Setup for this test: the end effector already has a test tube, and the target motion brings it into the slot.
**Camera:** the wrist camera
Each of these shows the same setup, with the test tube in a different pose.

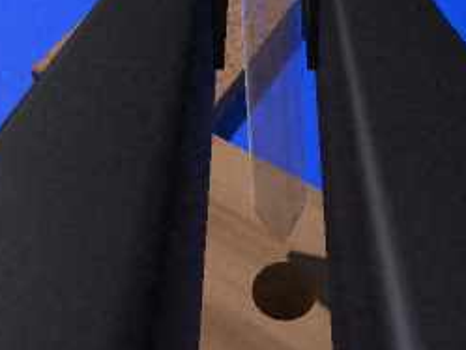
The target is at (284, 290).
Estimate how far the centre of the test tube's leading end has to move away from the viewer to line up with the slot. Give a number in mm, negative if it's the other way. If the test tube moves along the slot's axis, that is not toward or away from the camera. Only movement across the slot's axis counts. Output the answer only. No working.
-7.2
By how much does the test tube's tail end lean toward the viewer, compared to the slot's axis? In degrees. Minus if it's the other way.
-3.2
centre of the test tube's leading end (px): (280, 237)
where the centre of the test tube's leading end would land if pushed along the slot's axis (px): (280, 248)

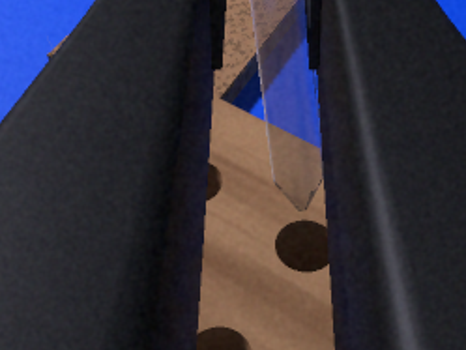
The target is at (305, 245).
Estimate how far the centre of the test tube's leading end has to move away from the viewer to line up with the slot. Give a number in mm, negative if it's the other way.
-4.9
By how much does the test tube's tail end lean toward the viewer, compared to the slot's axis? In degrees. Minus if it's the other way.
3.7
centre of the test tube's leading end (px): (301, 206)
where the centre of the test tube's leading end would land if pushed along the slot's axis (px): (301, 219)

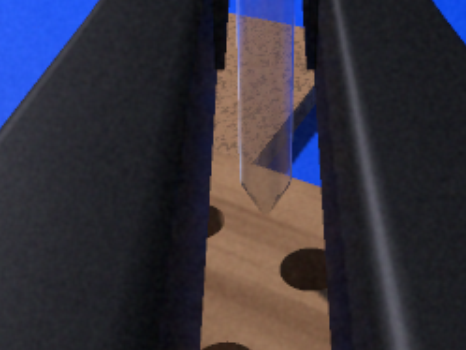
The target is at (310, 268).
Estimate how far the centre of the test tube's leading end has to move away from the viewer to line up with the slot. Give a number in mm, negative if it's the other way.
-7.1
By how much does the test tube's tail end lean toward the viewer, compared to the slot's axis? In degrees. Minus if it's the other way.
15.7
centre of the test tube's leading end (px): (265, 209)
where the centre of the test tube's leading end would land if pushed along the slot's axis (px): (267, 240)

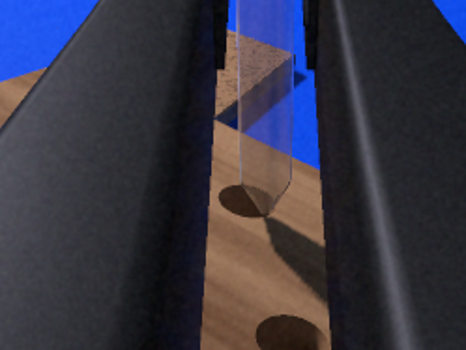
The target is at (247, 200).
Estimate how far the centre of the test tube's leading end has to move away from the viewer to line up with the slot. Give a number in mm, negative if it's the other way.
3.3
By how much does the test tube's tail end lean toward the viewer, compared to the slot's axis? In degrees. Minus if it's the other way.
20.7
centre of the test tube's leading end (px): (265, 209)
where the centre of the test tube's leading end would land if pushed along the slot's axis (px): (264, 215)

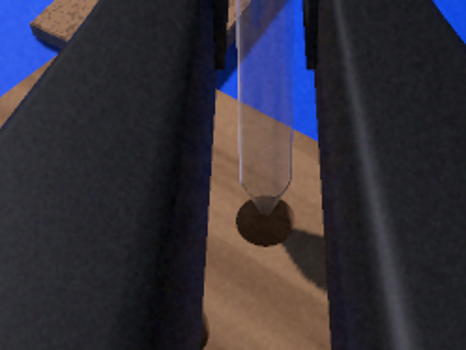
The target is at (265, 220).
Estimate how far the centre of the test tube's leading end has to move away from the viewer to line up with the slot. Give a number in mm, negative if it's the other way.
0.0
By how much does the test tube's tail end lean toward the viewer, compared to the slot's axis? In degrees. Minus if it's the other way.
0.0
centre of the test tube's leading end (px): (265, 209)
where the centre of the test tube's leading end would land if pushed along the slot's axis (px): (265, 220)

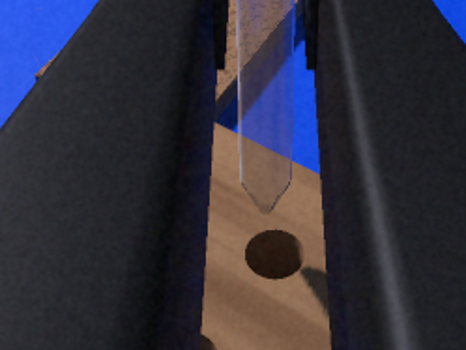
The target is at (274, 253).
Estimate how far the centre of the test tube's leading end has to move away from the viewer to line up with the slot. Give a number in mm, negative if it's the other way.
-1.9
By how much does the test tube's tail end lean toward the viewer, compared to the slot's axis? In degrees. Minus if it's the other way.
4.8
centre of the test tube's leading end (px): (265, 209)
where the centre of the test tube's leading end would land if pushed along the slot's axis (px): (265, 244)
